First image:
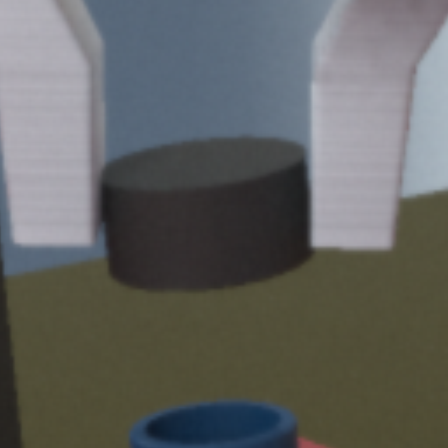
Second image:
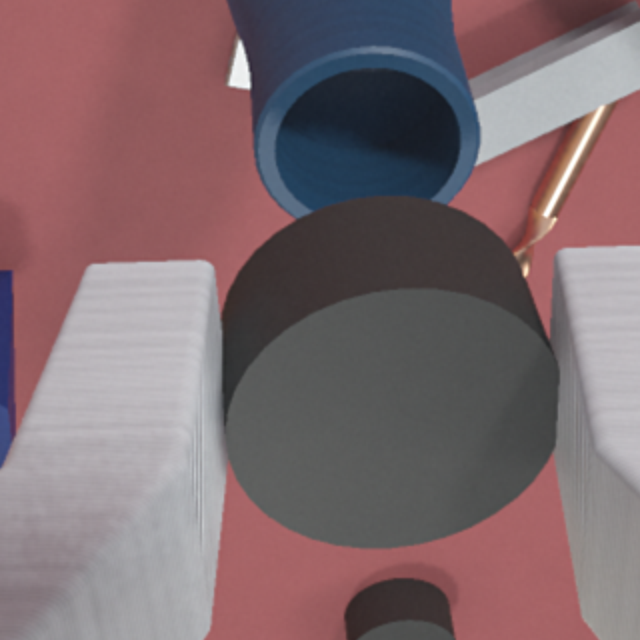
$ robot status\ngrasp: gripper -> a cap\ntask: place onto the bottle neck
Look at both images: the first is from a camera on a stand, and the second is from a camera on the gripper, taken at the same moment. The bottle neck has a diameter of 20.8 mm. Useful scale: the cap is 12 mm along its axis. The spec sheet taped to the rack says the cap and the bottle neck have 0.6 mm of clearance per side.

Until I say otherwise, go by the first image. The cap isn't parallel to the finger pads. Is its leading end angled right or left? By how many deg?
Right, 7°

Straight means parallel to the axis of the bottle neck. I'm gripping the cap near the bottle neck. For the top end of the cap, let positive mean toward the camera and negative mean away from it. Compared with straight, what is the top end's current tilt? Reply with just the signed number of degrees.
3

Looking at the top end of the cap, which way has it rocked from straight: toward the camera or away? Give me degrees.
Toward the camera, 3°

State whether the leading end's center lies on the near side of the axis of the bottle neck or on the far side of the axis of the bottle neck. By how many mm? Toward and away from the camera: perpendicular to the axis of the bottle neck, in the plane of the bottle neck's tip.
Far side, 4.3 mm

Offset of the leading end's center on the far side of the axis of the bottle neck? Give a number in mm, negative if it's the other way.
+4.3
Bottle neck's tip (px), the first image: (212, 423)
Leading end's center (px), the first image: (212, 261)
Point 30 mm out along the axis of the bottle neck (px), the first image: (192, 181)
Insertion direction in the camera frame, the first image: [0.08, 0.96, 0.26]
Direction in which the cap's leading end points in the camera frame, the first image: [0.11, 0.94, 0.32]
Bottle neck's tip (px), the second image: (368, 148)
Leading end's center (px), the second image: (376, 325)
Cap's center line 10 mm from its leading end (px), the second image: (393, 406)
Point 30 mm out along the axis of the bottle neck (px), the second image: (408, 375)
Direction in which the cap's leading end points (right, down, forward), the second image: [-0.13, -0.55, 0.82]
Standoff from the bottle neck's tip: 19.3 mm
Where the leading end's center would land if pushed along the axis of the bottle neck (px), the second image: (355, 188)
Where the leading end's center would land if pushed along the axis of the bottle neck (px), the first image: (225, 412)
